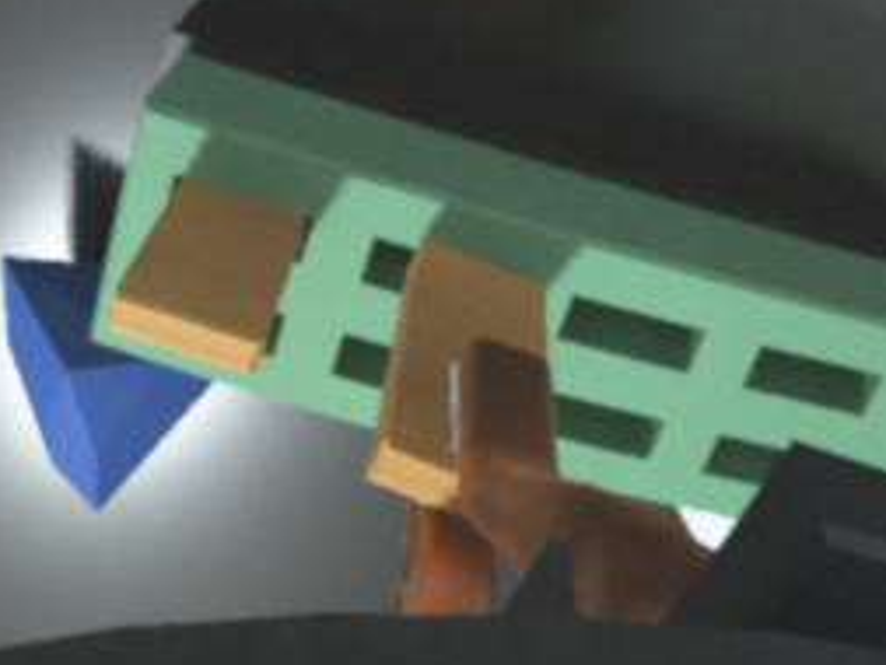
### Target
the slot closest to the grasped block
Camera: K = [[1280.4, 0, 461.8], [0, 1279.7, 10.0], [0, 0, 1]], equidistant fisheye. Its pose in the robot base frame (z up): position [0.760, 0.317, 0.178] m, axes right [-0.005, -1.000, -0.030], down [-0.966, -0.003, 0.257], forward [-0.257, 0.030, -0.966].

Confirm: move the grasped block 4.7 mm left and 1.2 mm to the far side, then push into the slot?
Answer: No. Tilt the grasped block's rear end 2.7° to the far side, pivoting on its tip. Twist it 6.6° counterclockwise, as seen from its rear end. Then make that move, and guide it straight in.
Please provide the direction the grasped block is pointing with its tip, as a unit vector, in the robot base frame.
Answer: [-0.05, -0.01, -1.00]
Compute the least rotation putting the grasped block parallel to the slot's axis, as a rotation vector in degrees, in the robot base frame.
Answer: [1, -3, 0]
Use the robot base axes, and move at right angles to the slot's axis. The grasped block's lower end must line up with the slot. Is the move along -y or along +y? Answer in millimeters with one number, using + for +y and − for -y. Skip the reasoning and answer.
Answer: 4.8
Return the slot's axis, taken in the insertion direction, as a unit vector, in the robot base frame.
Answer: [0.00, 0.00, -1.00]
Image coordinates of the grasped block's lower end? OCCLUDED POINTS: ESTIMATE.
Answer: (476, 276)
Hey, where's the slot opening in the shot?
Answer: (436, 280)
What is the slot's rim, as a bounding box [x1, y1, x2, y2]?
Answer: [359, 236, 515, 322]
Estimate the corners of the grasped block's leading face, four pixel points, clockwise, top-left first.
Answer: (426, 240), (537, 287), (525, 311), (414, 264)
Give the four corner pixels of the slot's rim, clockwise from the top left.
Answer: (374, 236), (515, 277), (498, 322), (359, 282)
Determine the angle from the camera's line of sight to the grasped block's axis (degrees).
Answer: 24.1°
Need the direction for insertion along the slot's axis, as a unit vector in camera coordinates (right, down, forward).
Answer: [0.03, -0.26, 0.97]
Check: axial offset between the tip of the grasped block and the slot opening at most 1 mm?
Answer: Yes
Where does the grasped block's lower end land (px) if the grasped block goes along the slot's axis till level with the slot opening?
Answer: (476, 274)
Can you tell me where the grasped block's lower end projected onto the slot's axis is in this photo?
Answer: (436, 281)
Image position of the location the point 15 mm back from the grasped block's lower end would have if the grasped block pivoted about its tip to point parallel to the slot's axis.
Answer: (473, 336)
